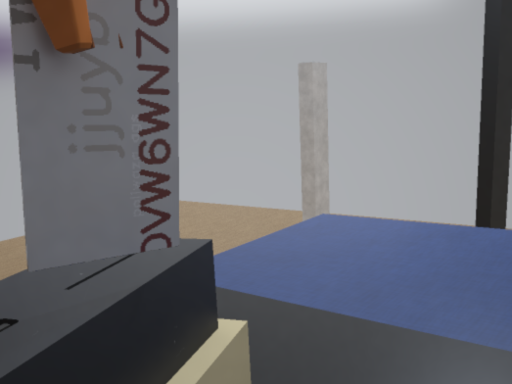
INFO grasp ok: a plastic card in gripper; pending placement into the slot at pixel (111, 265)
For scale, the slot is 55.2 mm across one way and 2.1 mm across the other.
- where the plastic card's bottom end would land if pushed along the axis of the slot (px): (114, 288)
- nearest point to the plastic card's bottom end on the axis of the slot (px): (108, 238)
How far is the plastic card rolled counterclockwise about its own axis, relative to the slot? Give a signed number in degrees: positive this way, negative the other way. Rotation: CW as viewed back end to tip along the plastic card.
-30
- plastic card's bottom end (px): (110, 257)
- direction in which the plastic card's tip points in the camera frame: [-0.02, 0.98, 0.22]
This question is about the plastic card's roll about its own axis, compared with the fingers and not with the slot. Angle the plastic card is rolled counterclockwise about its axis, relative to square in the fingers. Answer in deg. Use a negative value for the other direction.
-30
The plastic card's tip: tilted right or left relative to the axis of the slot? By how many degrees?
left, 4°
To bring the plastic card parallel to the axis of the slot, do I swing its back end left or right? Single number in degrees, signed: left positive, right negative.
4
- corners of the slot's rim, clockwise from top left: (64, 289), (143, 247), (148, 247), (69, 289)
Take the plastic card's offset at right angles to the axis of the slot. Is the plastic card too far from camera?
No
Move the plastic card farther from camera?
Yes
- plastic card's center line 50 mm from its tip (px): (105, 99)
